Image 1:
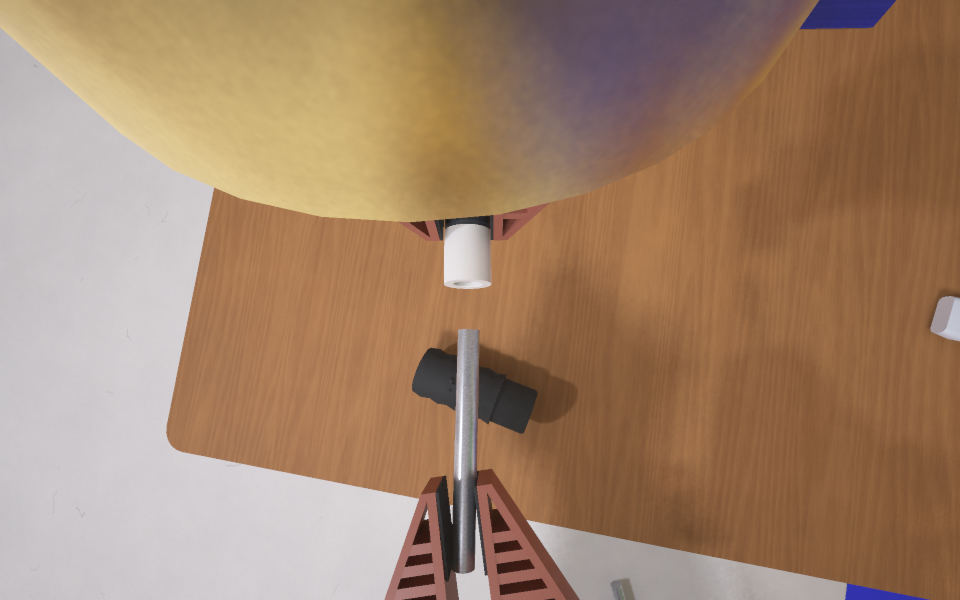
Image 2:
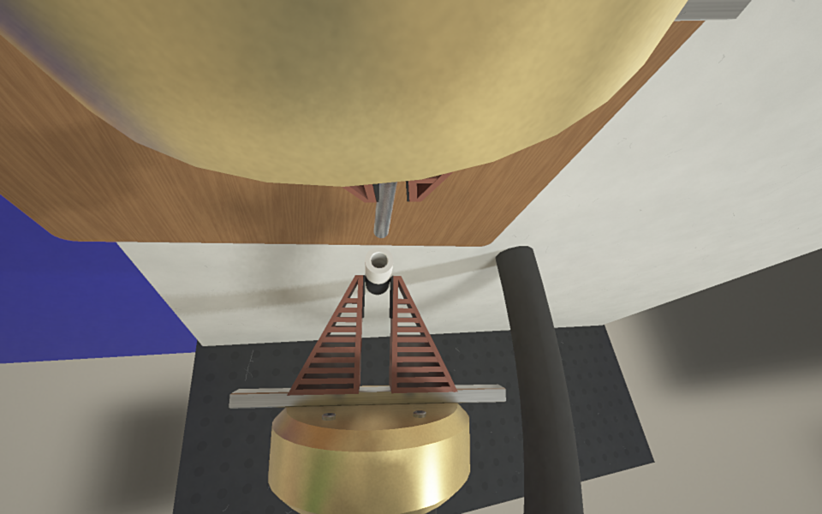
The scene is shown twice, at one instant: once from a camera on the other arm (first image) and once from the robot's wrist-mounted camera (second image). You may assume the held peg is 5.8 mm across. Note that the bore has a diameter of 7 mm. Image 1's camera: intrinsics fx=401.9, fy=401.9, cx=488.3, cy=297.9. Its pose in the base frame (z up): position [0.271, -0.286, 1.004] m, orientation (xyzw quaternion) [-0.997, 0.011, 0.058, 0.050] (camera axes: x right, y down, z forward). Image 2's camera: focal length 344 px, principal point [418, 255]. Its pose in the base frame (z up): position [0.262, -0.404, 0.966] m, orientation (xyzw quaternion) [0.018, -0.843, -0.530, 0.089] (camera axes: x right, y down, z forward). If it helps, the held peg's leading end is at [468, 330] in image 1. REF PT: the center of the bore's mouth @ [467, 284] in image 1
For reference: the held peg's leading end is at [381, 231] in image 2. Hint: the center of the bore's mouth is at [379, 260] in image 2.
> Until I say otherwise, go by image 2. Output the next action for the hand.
Move the held peg 8.1 mm toward the camera. Then slide it straight in.
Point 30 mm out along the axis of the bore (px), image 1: [467, 406]
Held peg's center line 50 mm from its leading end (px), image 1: [463, 532]
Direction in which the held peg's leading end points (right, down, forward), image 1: [0.02, -0.98, 0.18]
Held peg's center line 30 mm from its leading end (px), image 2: [386, 190]
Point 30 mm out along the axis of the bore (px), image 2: [381, 228]
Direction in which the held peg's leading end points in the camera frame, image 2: [-0.16, 0.37, 0.92]
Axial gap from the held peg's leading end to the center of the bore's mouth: 10.9 mm
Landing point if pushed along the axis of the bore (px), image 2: [380, 242]
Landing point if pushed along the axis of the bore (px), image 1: [468, 290]
